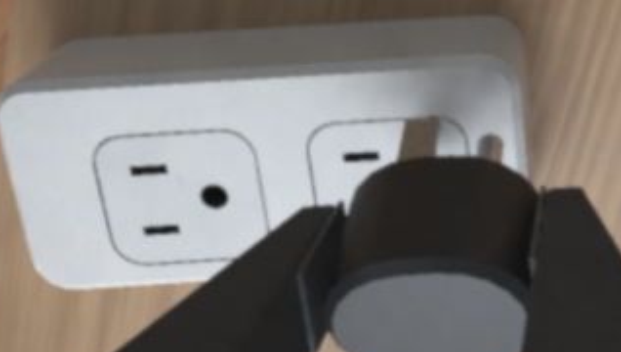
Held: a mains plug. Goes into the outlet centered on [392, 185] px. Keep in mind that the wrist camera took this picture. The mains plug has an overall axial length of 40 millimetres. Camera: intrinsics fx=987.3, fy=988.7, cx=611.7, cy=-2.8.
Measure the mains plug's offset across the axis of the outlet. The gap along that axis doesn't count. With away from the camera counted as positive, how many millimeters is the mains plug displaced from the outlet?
-15 mm

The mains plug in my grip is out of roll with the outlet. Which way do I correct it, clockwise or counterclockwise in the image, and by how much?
Clockwise, by 2.3°.

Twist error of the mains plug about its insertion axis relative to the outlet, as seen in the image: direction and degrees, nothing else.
counterclockwise 2.3°

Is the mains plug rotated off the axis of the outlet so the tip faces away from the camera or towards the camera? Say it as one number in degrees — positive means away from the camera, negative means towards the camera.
-16.2

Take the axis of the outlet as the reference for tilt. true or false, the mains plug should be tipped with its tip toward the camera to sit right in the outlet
false
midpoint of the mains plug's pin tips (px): (458, 144)
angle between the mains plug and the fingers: 20.1 deg
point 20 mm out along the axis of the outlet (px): (373, 243)
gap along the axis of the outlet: 6 mm
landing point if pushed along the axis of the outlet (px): (461, 130)
